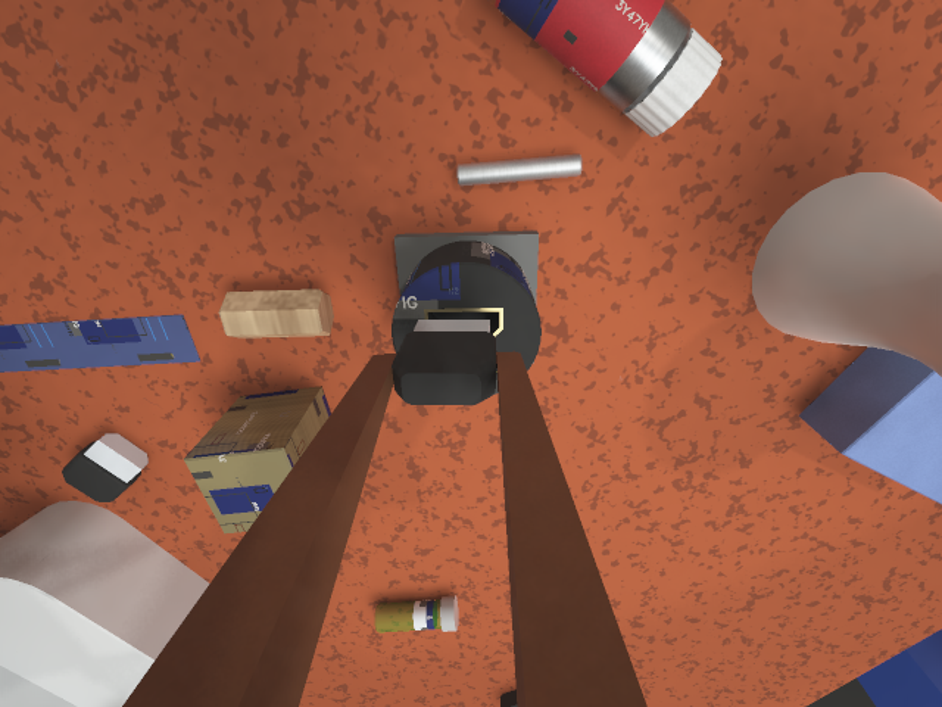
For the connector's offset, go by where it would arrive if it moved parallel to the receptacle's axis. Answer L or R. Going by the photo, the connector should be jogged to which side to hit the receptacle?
R
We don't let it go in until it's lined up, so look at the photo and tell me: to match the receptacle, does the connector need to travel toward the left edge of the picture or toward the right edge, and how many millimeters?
Toward the right edge, 2.9 mm
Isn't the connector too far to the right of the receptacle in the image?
No
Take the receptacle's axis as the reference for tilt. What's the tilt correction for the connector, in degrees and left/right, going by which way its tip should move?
3° left
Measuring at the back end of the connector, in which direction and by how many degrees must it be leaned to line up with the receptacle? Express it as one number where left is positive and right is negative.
-3°
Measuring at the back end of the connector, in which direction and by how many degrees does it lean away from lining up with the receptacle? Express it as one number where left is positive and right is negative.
+3°
